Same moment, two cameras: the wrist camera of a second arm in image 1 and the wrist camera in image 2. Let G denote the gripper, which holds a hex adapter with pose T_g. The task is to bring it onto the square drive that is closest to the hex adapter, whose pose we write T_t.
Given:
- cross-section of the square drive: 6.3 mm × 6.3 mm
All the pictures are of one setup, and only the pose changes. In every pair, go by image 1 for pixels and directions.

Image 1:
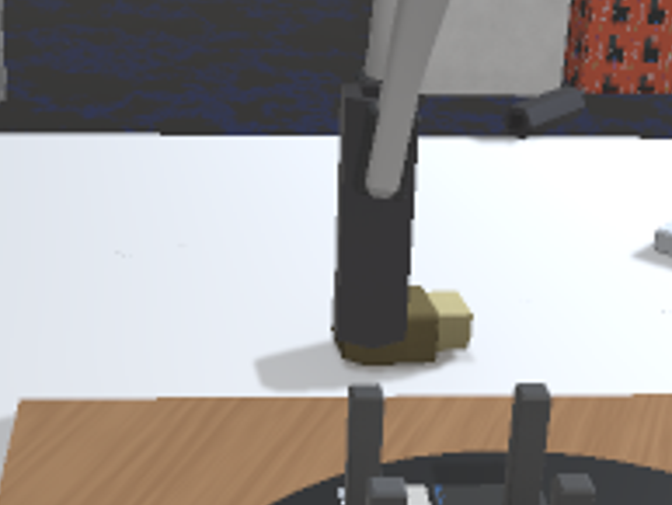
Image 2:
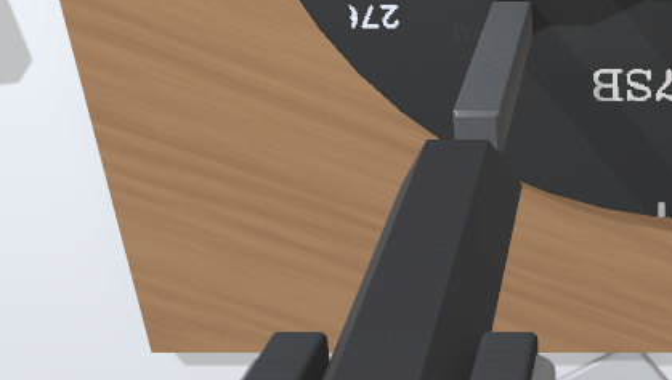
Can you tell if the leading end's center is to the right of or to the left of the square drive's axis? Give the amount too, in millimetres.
0.0 mm
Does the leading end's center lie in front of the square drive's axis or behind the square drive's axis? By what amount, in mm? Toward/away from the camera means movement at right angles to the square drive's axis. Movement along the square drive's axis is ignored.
0.0 mm
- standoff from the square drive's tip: 12.0 mm

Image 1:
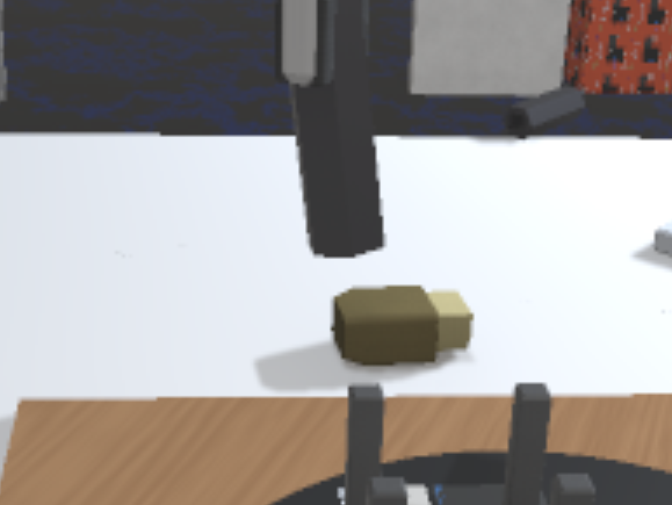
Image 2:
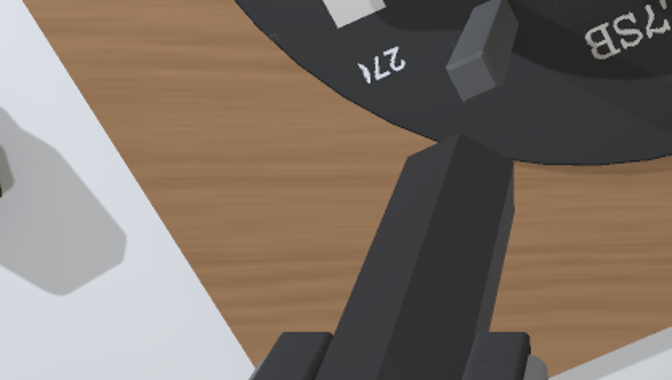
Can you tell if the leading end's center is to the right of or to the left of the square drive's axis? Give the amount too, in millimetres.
4.7 mm left
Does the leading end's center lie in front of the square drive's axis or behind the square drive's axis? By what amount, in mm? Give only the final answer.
0.1 mm in front
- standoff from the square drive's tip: 28.6 mm

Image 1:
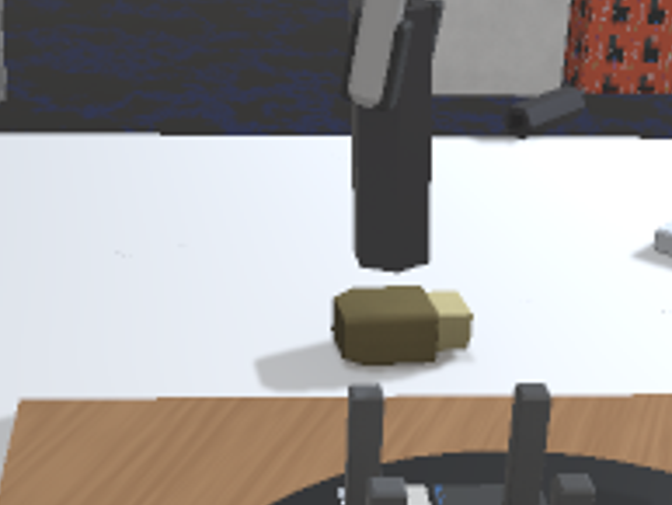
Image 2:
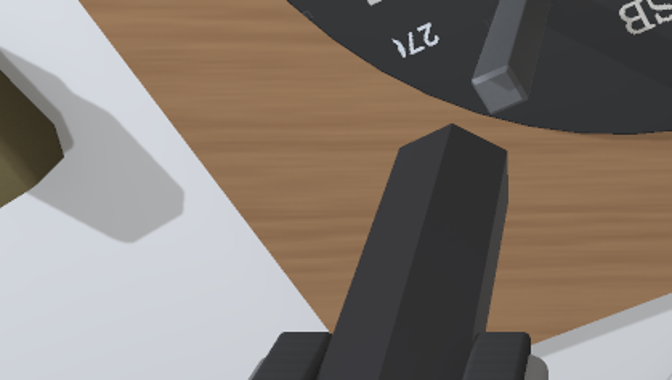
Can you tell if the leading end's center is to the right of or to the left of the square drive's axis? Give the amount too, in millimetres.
3.4 mm right
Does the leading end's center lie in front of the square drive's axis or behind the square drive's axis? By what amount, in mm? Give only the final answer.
0.5 mm behind
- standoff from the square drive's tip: 26.7 mm

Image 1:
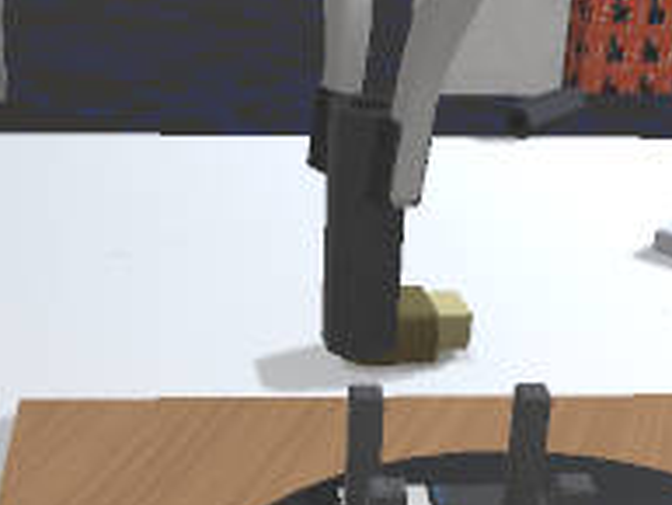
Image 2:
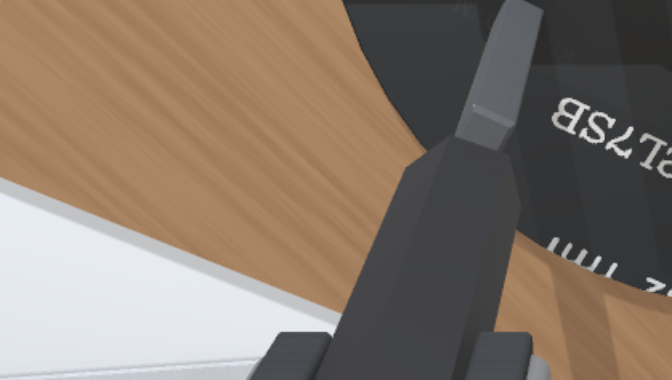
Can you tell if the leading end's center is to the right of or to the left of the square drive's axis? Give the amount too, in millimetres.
1.9 mm left
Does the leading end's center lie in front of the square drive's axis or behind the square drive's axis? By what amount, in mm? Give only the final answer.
0.1 mm in front
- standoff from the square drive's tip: 9.6 mm
